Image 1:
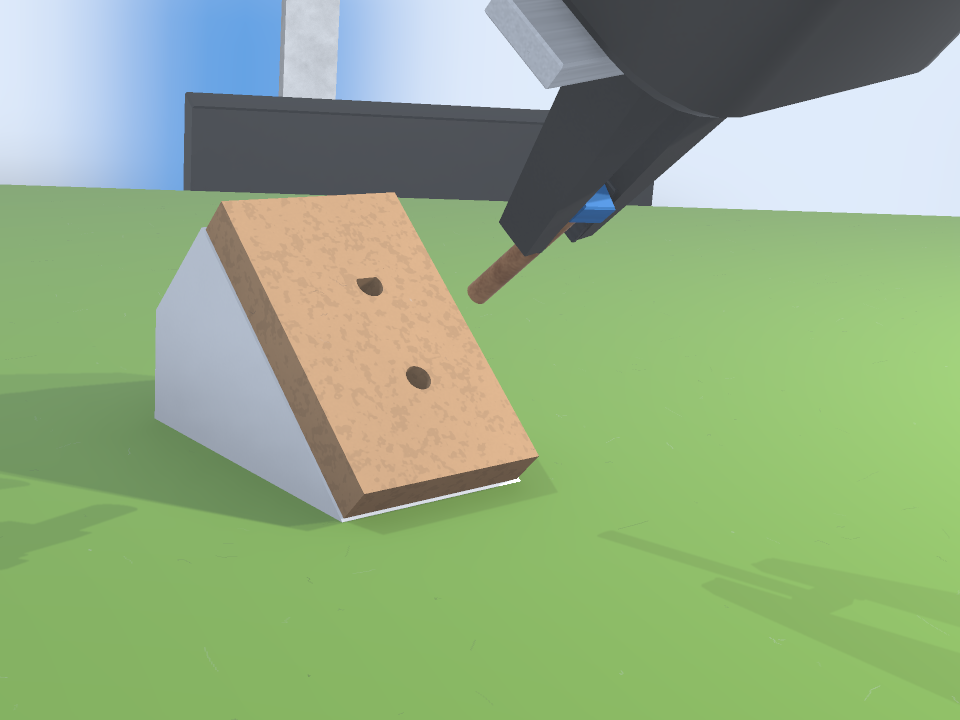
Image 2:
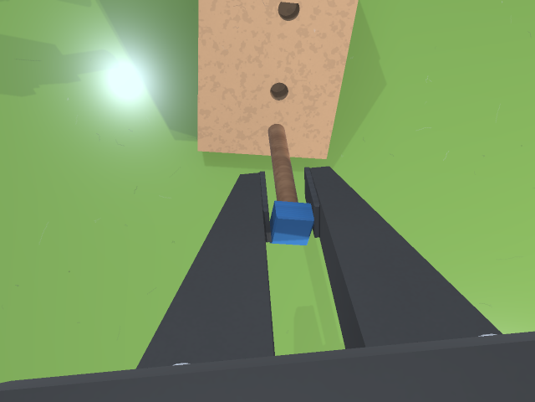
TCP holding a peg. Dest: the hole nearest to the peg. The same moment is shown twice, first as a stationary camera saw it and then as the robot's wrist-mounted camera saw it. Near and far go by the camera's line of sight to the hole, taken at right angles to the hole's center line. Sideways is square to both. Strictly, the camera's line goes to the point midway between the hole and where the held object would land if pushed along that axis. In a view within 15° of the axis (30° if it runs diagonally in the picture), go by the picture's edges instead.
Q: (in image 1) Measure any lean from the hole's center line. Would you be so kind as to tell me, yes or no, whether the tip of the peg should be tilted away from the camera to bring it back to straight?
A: No
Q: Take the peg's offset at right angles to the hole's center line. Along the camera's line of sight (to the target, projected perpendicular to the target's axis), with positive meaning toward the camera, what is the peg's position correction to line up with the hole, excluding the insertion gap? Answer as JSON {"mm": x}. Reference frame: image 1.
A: {"mm": -3.6}
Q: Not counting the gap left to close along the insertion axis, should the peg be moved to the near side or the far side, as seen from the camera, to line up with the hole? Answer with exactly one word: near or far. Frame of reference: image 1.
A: far
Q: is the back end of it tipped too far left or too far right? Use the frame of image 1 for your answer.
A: right
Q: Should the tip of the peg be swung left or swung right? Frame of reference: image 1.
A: It should be swung right.
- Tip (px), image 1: [476, 294]
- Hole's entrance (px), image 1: [418, 377]
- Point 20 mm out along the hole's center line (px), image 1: [453, 334]
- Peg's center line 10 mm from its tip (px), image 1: [499, 273]
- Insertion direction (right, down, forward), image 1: [-0.48, 0.57, 0.67]
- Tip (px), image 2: [276, 131]
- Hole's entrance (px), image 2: [279, 91]
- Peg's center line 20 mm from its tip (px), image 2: [281, 166]
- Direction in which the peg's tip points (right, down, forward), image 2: [-0.07, -0.66, 0.75]
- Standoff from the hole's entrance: 39.0 mm
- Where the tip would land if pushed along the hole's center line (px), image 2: [269, 91]
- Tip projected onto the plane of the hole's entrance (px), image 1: [407, 380]
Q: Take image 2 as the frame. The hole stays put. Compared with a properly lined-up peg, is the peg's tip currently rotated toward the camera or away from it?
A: The tip is rotated 8° toward the camera.
